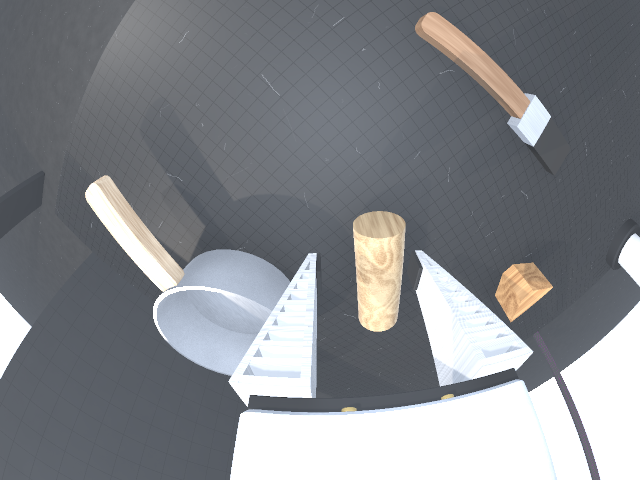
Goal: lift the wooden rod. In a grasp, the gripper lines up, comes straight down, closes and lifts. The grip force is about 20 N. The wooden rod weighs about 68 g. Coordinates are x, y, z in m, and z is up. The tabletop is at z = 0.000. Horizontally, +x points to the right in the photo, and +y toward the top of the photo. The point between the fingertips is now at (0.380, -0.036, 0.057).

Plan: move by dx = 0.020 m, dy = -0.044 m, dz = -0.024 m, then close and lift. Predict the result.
It slips out of the fingers as they lift.

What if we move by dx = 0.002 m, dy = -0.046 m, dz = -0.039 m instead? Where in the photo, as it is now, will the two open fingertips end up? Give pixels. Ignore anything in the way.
(323, 278) and (387, 276)

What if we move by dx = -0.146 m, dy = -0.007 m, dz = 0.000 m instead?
(126, 265) and (181, 267)

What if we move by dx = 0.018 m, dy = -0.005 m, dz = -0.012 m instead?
(350, 258) and (427, 256)

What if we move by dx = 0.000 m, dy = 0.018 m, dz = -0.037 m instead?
(321, 208) and (398, 207)

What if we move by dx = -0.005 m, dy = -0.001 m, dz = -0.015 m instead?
(313, 251) and (395, 249)

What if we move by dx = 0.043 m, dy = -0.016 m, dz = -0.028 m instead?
(380, 257) and (446, 254)

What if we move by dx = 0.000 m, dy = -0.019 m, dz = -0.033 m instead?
(321, 256) and (392, 254)

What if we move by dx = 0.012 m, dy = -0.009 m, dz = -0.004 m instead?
(340, 271) and (421, 268)
